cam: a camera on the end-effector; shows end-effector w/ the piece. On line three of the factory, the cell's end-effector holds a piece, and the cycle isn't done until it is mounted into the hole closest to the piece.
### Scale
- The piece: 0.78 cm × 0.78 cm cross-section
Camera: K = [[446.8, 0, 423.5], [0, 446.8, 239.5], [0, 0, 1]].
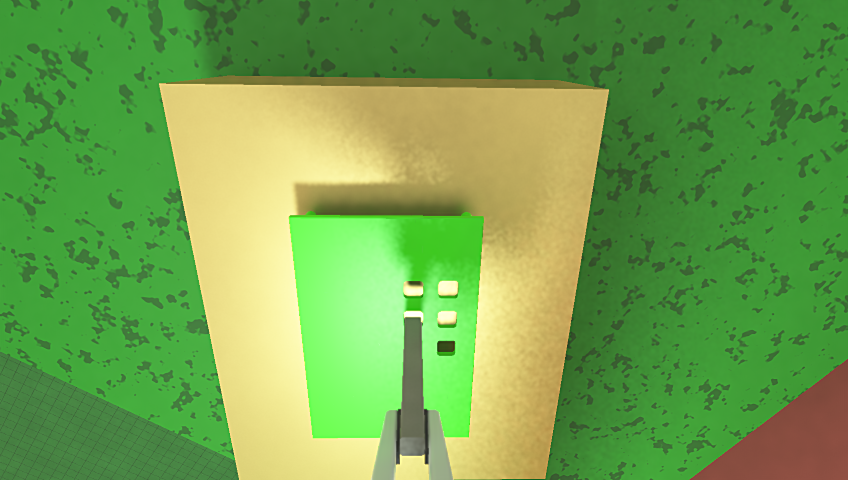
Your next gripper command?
It's lined up and straight, so guide it straight in.
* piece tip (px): (413, 323)
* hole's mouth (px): (413, 319)
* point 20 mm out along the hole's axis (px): (413, 345)
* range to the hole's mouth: 21.0 cm
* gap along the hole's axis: 3.3 mm
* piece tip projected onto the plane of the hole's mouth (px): (413, 319)
